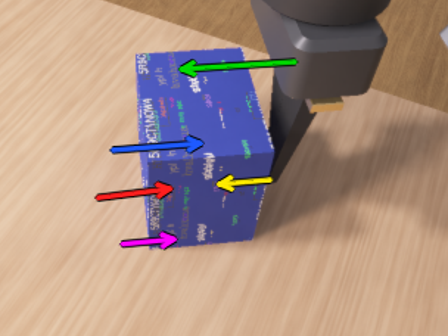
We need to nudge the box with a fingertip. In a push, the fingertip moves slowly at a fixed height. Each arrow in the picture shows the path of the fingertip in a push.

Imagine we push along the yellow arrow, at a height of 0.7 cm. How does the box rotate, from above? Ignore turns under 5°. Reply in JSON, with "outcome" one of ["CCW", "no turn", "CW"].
{"outcome": "no turn"}
